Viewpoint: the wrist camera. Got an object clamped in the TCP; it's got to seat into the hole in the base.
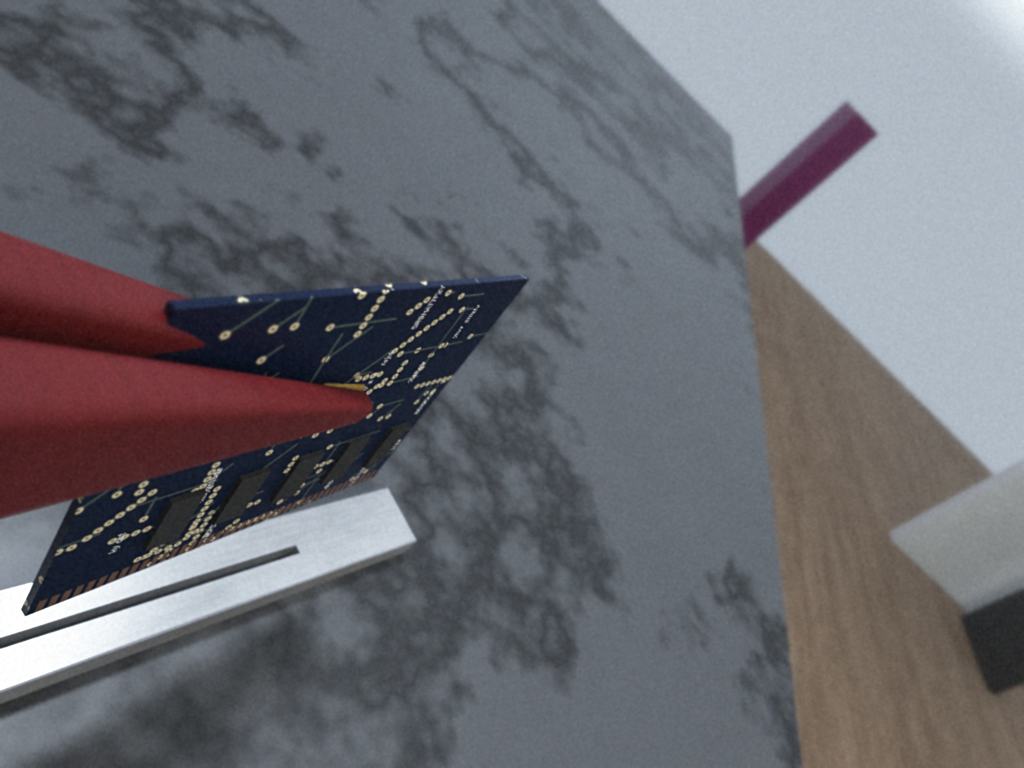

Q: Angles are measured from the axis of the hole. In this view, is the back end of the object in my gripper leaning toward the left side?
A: Yes
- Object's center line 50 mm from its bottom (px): (346, 367)
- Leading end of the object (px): (236, 528)
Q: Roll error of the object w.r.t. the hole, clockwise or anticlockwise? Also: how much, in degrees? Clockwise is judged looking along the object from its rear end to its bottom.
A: Anticlockwise, 7 degrees
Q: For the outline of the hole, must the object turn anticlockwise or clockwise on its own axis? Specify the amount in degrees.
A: Clockwise, 7 degrees
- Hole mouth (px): (149, 596)
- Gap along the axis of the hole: 38 mm
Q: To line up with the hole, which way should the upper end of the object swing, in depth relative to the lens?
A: Toward the lens
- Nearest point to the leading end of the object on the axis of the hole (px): (217, 516)
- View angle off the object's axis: 41 degrees
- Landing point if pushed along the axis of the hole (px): (167, 606)
